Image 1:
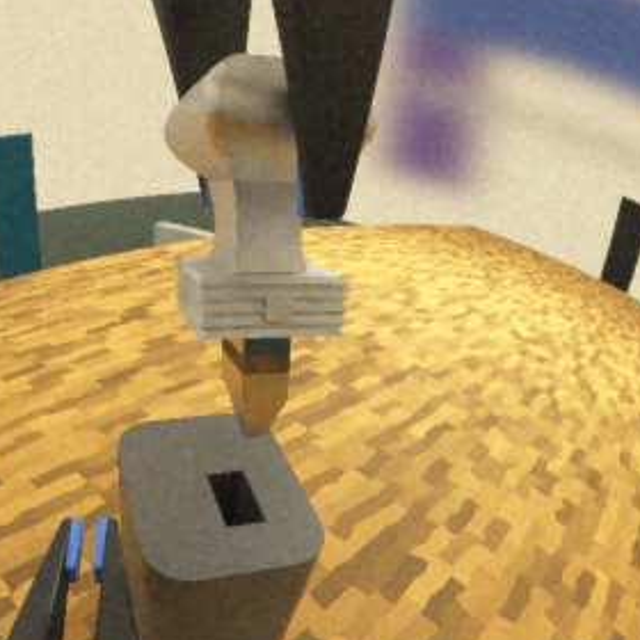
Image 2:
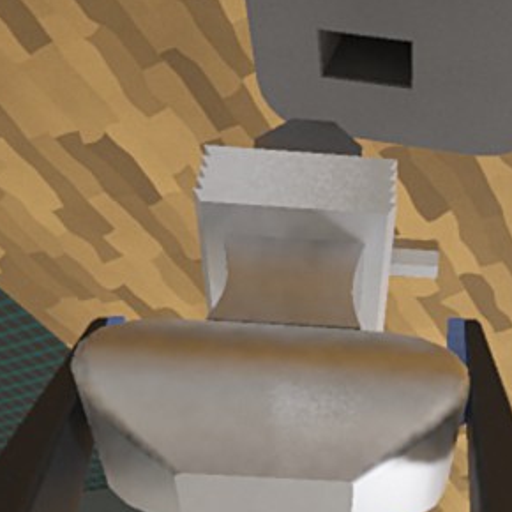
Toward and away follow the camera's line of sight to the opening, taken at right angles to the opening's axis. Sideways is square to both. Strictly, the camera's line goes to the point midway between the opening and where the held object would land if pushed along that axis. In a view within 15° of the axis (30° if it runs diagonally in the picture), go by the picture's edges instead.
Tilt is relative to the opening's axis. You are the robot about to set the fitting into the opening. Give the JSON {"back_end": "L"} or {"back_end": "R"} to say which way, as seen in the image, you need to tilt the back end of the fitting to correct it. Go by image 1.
{"back_end": "R"}
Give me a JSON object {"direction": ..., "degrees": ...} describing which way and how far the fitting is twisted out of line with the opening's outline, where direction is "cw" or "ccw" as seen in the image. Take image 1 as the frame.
{"direction": "cw", "degrees": 5}
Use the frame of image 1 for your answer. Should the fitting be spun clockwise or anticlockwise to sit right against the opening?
anticlockwise
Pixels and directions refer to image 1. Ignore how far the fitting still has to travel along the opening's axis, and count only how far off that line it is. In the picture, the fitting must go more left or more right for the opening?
More left
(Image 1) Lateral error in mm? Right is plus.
1 mm
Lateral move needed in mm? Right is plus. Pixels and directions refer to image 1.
-1 mm
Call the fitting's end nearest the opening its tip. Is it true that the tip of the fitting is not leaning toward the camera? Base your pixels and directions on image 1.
No
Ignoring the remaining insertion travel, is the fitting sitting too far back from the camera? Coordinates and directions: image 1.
No.
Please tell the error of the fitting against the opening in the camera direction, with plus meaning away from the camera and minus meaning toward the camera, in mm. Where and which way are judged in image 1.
-3 mm
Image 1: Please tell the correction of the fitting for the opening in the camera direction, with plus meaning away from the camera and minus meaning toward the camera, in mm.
+3 mm
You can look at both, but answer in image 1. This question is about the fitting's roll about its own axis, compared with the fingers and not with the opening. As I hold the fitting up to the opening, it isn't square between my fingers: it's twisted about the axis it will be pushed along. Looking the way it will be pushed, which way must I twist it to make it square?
Counterclockwise
